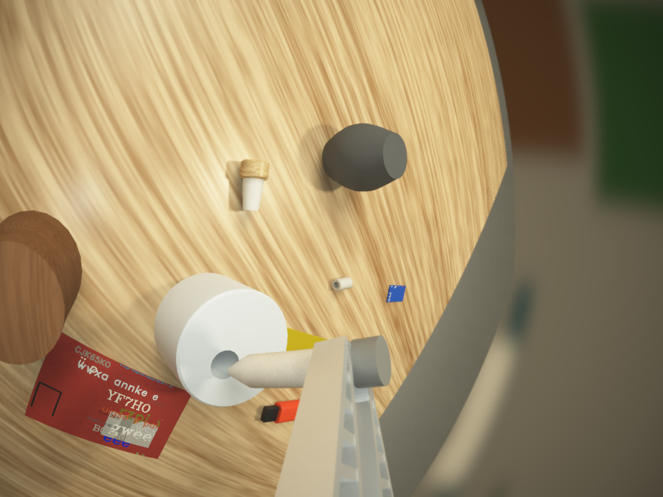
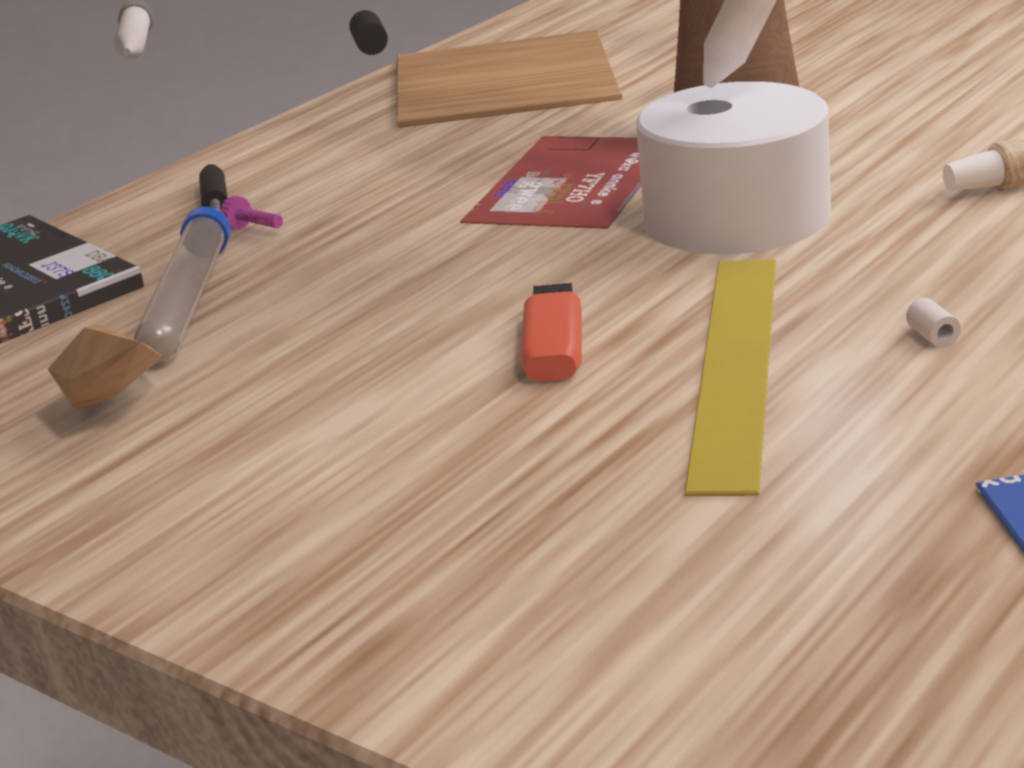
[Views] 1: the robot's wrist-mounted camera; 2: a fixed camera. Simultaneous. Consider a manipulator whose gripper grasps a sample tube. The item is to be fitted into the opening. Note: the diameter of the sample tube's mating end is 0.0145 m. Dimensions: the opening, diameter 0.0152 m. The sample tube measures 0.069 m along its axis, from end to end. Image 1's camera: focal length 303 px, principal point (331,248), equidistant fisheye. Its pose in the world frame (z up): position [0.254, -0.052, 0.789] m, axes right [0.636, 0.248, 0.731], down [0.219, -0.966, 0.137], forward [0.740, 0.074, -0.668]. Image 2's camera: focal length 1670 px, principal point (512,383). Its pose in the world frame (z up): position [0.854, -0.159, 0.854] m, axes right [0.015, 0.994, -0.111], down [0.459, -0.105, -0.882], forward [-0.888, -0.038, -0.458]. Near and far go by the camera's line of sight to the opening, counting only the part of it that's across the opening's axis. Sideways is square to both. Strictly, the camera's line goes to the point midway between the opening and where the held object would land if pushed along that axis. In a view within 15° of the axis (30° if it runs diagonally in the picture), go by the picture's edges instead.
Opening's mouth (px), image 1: (225,365)
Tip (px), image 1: (230,371)
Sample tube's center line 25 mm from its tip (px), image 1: (275,370)
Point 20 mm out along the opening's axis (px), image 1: (248,385)
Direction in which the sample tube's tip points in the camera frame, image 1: [-0.90, 0.24, 0.37]
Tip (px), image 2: (708,84)
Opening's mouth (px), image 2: (709,107)
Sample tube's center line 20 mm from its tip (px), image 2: (734,33)
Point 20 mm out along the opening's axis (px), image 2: (705,47)
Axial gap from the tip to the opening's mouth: 7.2 mm
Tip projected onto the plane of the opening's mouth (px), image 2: (709,105)
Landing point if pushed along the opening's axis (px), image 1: (222,364)
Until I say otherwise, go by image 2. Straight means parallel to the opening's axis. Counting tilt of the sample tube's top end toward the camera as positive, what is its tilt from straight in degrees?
13°
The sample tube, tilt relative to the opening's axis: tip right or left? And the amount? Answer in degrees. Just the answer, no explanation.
27° left
